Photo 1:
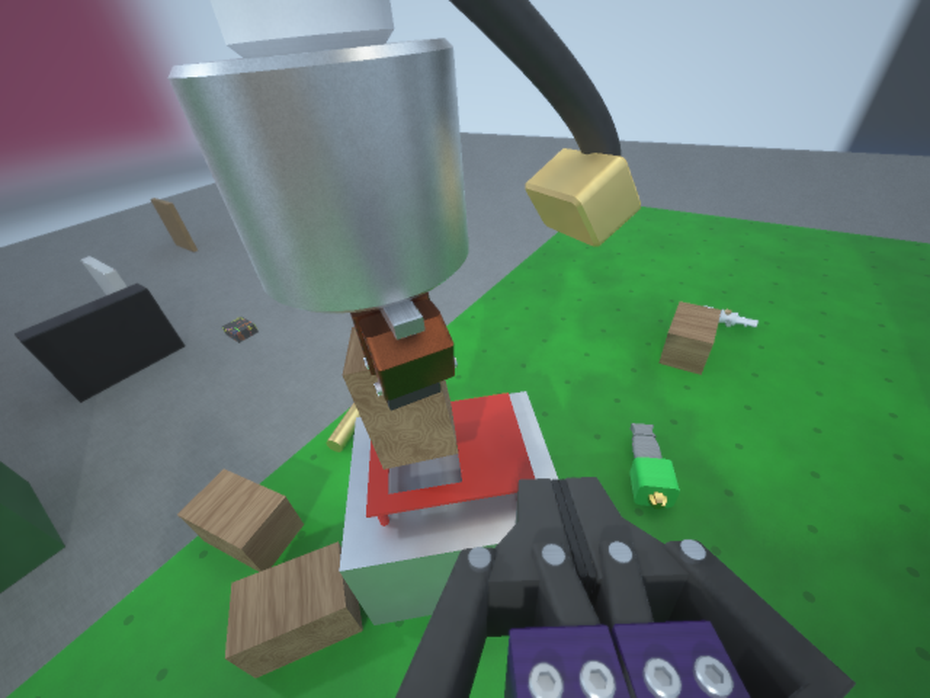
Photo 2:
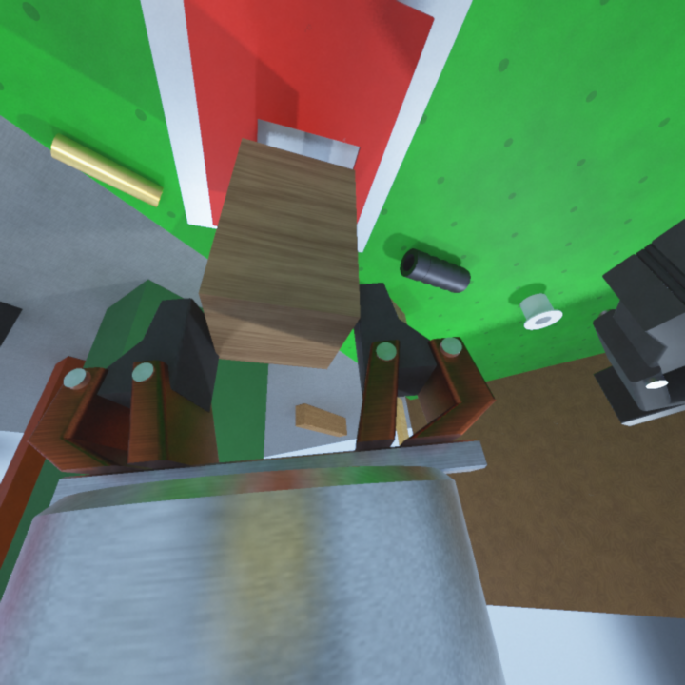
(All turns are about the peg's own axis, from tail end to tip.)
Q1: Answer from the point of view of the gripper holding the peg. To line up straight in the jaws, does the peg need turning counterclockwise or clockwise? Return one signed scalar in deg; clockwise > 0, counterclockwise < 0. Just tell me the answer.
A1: -16.9
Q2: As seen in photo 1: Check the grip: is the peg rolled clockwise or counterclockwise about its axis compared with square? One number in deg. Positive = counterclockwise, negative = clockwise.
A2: -16.9
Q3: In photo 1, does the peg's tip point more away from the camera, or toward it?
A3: away
